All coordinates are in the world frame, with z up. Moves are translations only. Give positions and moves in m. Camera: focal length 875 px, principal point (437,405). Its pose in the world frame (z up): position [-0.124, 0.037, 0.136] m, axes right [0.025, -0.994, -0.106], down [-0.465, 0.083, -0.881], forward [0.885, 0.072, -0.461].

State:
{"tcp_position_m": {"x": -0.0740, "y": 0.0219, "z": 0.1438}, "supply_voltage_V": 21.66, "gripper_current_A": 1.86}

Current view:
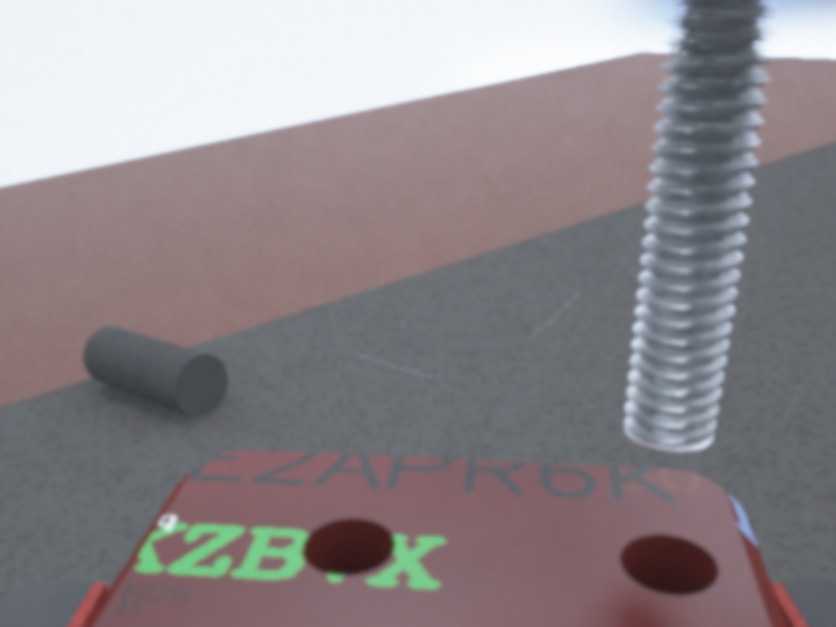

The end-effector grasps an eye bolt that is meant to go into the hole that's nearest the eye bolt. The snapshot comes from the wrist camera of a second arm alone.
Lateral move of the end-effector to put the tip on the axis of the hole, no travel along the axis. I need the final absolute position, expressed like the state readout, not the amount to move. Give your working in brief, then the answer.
Now at {"x": -0.0740, "y": 0.0219, "z": 0.1438}
Move by {"x": -0.0036, "y": -0.0002, "z": -0.0001}
x: -0.0740 - 0.0036 = -0.0776
y: 0.0219 - 0.0002 = 0.0217
z: 0.1438 - 0.0001 = 0.1437
So: {"x": -0.0776, "y": 0.0217, "z": 0.1437}
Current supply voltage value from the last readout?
21.66 V
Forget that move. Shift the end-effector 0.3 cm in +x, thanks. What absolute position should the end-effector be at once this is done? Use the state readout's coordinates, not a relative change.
{"x": -0.0710, "y": 0.0219, "z": 0.1438}
